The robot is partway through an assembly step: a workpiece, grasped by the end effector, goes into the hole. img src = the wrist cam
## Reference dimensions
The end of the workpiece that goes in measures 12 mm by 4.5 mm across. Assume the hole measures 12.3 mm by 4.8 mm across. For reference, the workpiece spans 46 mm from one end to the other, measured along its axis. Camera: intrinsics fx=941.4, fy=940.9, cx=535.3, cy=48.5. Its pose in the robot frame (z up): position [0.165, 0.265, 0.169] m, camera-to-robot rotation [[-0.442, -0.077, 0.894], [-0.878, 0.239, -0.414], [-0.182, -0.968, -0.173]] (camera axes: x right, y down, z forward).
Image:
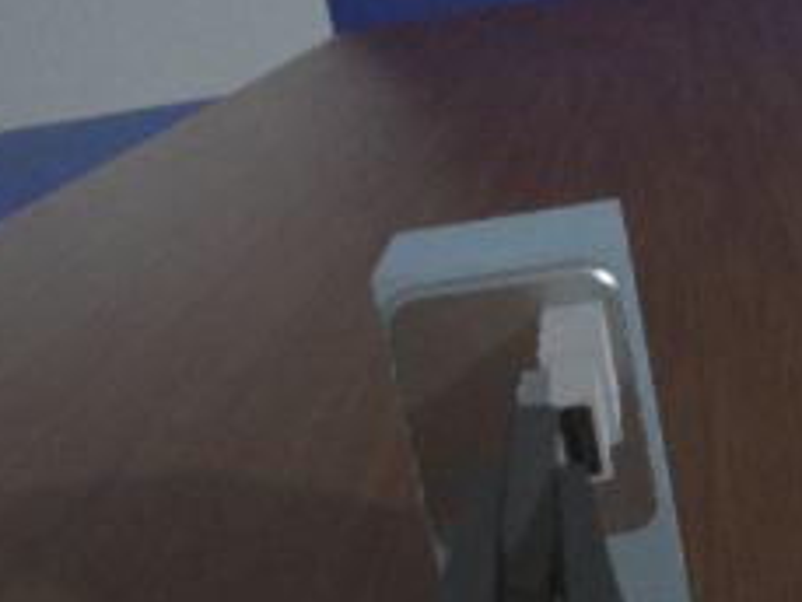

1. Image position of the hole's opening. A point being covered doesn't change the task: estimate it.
(579,441)
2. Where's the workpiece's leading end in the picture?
(535,403)
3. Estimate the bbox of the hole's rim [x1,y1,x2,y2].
[559, 406, 599, 475]
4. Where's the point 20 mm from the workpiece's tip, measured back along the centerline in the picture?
(531,481)
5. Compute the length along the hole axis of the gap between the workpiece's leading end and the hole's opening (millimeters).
3
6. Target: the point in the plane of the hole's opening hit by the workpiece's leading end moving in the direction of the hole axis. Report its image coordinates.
(536,392)
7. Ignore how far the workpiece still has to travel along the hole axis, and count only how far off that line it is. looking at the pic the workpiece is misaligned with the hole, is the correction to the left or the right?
to the right
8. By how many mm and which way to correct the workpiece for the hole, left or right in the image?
8 mm right
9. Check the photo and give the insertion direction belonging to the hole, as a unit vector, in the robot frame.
[0.87, -0.50, 0.00]
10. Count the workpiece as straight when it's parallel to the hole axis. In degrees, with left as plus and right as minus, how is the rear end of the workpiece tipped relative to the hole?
-2°
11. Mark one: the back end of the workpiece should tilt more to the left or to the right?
left
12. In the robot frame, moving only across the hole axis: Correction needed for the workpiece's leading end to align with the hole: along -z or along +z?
-z
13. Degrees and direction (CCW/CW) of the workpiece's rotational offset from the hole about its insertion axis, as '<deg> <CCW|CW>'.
11 CW
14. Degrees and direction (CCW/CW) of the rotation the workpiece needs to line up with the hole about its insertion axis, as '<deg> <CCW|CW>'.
11 CCW
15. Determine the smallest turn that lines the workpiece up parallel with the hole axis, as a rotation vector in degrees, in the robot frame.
[0, 1, -1]
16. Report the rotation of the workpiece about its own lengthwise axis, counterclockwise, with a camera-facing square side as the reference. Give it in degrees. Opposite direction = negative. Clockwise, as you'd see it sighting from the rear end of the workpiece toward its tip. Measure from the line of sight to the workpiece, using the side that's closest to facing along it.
2
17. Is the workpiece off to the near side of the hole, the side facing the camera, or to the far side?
near
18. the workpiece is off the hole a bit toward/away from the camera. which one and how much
toward, 9 mm
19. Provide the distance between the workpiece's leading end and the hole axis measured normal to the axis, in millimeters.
12
